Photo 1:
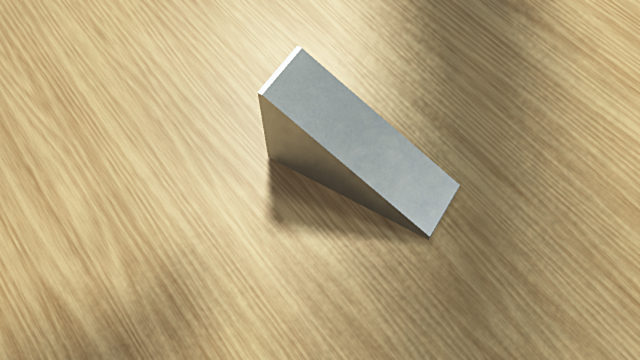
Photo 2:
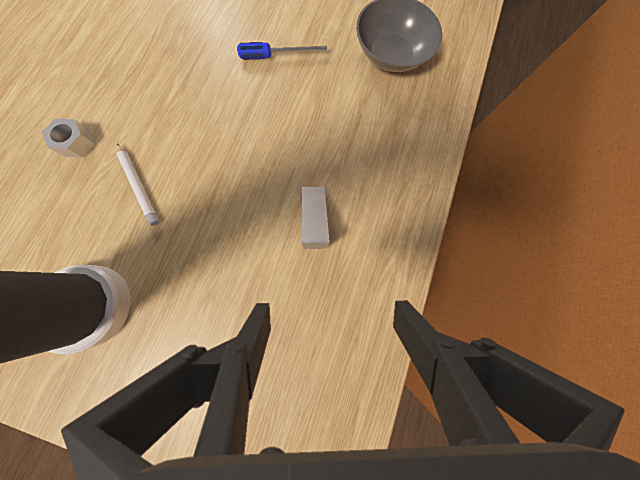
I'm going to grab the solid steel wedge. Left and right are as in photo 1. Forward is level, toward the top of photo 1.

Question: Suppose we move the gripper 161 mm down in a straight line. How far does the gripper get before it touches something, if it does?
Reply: About 154 mm
